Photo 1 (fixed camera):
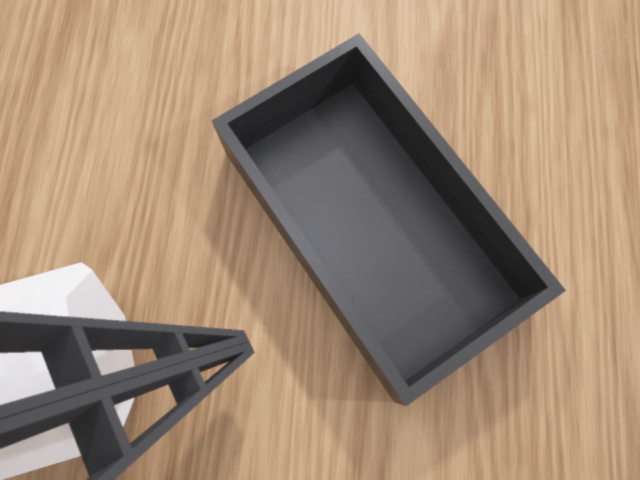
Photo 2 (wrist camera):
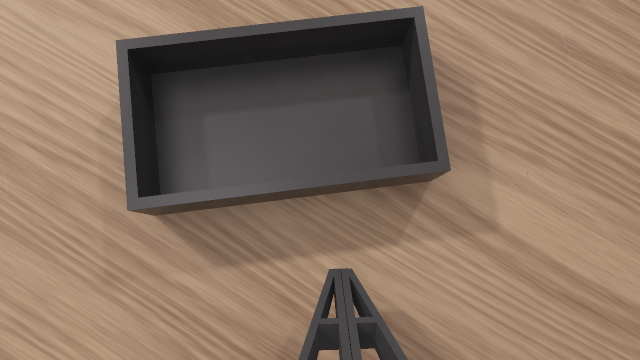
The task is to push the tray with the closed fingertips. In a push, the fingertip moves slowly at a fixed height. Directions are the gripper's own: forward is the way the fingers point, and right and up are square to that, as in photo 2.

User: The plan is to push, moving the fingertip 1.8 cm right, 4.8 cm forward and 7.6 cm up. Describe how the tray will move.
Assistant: It slides, and turns counterclockwise by about 45° (seen from above).

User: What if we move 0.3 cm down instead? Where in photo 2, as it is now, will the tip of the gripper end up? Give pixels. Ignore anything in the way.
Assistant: (340, 284)

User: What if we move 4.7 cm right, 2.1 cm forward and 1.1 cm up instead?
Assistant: (457, 217)

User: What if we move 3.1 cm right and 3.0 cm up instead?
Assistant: (435, 199)

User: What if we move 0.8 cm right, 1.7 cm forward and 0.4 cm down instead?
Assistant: (356, 258)

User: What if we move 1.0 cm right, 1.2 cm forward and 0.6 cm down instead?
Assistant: (363, 270)

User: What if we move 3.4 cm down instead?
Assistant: (339, 350)

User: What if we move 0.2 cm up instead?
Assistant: (340, 272)
